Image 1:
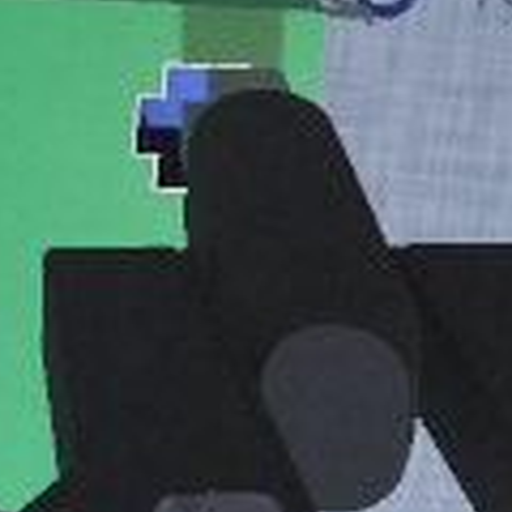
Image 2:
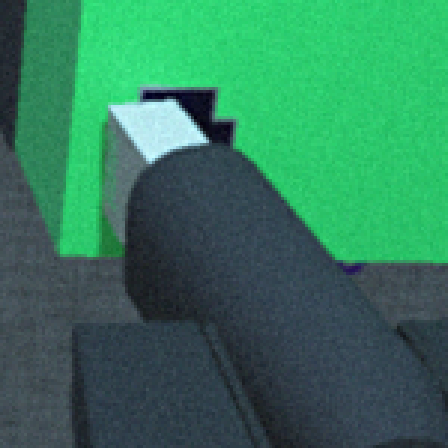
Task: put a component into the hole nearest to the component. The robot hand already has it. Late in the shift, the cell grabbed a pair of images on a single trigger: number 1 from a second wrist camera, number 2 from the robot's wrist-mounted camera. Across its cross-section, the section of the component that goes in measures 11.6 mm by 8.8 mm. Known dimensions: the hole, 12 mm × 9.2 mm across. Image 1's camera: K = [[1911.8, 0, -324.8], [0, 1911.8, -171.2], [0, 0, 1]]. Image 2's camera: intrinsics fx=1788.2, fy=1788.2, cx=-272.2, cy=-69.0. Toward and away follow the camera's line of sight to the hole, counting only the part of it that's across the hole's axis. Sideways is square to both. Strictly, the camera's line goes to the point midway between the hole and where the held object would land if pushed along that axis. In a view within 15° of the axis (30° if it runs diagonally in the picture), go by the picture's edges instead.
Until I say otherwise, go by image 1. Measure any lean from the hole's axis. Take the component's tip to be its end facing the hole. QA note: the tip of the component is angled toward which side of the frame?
Right
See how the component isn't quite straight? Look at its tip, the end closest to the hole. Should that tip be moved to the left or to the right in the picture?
Left
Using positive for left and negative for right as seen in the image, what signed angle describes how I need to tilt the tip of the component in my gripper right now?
3°
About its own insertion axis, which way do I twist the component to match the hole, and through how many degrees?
Clockwise, through 3 degrees.
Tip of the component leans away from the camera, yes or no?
Yes
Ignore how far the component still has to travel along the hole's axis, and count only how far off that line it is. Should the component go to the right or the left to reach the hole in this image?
The left
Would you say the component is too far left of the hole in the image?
No
